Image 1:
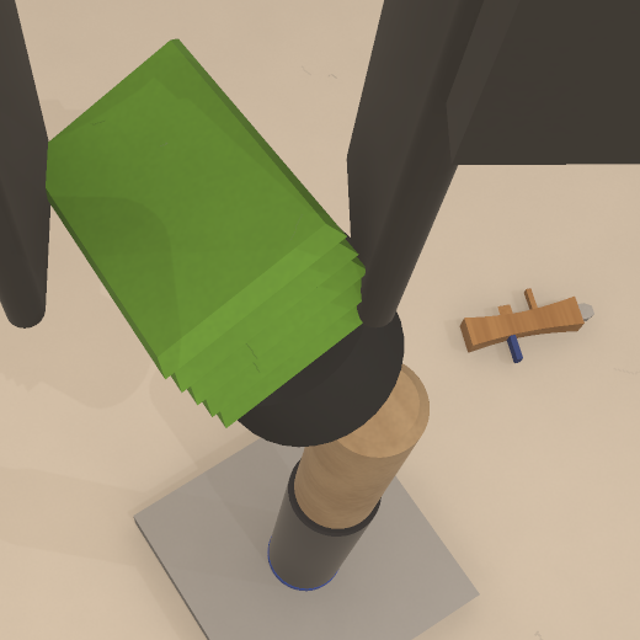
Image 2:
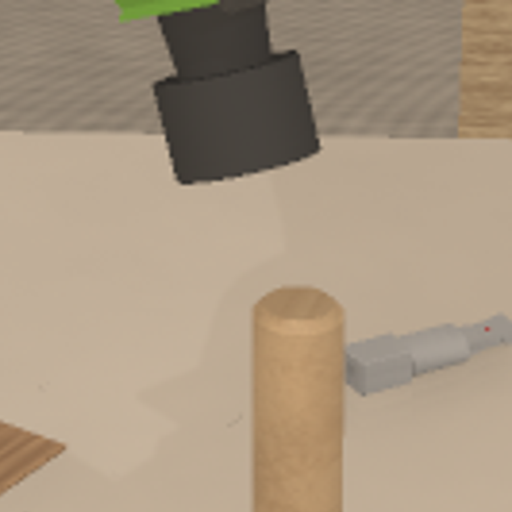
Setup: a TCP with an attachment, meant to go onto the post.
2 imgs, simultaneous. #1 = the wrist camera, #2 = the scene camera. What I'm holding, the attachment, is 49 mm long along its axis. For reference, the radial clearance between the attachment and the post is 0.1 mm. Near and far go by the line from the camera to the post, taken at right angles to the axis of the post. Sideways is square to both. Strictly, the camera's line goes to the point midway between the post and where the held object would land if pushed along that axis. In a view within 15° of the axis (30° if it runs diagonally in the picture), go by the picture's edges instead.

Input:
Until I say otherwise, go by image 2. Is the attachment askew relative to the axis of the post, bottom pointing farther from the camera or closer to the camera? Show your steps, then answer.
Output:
If it were straight, the attachment would be seen about 64° from end-on
It's seen about 83° from end-on
Its back end leans 83 - 64 = 19° farther from the camera, so its bottom points closer to the camera
Final answer: closer
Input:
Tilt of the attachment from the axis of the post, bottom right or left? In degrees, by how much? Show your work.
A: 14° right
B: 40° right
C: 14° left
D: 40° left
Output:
Bottom at (248, 165)
20 mm back along its center line: (222, 55)
If it were straight, that would be at (248, 62)
The difference has a component of 26.2 px left
At about 5.59 px/mm, that's 26.2 / 5.59 = 4.7 mm
Its back end leans asin(4.7 / 20) = 14° that way, so its bottom points right
Final answer: A
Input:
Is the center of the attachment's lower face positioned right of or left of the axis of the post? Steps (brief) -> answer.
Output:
Bottom at (248, 165), post at (298, 303)
Gap along the axis ≈ 22.8 mm
Pushed straight on, it lands at (249, 278)
Its miss has a component of 48.9 px left
Scale that way ≈ 5.4 px/mm
Offset = 48.9 / 5.4 = 9.1 mm
Final answer: left
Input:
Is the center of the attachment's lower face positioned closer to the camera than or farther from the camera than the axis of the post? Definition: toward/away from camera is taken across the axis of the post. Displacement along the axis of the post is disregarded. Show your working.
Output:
Image 2: bottom at (248, 165), post at (298, 303)
Image 1: bottom at (309, 354), post at (377, 401)
Let g be the gap along the axis, d the offset away from image 2's camera, and s the offset to the right in image 2
s ≈ -9.0 mm
In image 2 it looks 24.4 mm out along the axis: 0.88 g + 0.47 d = 24.4
In image 1 it looks -11.3 mm across the axis (right is positive): -0.97 d + 0.25 s = -11.3
Solving: g = 22.7 mm, d = 9.3 mm
Final answer: farther
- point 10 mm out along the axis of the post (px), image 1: (387, 381)
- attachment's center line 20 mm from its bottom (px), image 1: (259, 298)
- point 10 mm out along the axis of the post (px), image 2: (298, 254)
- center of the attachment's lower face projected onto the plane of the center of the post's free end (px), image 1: (295, 404)
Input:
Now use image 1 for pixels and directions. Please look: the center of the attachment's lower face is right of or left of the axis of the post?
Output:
left
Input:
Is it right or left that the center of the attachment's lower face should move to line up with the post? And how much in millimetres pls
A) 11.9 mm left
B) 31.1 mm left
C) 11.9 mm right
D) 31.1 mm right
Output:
C
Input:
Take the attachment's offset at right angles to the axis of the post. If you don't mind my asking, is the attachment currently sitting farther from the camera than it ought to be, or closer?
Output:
closer
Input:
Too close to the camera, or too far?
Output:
Too close.
